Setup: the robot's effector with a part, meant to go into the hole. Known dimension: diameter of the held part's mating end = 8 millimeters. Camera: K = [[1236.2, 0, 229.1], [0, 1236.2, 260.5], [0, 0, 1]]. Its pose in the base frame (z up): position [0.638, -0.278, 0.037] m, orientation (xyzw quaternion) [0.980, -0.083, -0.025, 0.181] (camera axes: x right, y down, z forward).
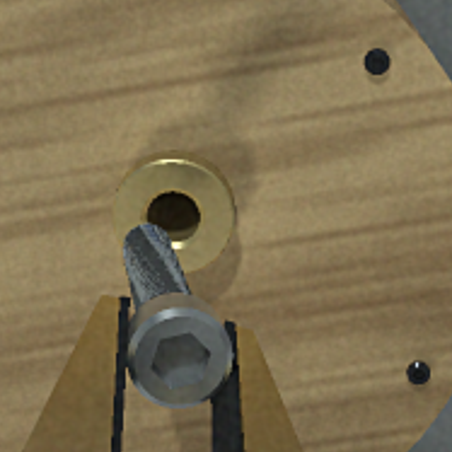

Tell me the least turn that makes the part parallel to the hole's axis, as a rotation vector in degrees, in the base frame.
[5, -10, 0]
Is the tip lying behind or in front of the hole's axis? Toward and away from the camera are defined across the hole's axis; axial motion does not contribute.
behind
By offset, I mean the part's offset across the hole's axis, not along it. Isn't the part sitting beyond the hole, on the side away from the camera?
Yes
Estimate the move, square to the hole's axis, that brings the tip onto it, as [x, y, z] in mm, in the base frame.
[3.8, 0.7, 0.0]
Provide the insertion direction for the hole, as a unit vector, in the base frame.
[0.00, 0.00, -1.00]
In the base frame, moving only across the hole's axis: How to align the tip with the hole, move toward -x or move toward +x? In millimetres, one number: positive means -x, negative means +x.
-3.8
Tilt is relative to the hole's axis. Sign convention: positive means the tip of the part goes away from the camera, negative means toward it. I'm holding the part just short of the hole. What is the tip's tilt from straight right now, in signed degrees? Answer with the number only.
8
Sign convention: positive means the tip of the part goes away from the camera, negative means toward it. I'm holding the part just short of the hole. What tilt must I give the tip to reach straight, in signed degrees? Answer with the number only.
-8
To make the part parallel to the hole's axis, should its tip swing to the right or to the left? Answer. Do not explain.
right
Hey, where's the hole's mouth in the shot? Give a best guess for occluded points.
[173, 218]
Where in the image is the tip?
[146, 246]
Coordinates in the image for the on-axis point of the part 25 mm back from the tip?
[159, 288]
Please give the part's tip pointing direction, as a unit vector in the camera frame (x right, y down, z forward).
[-0.13, -0.25, 0.96]
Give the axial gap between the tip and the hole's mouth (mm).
9.6
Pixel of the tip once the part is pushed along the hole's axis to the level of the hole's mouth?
[151, 226]
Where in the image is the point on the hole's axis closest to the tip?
[169, 238]
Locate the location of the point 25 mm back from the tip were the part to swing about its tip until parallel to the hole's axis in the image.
[132, 308]
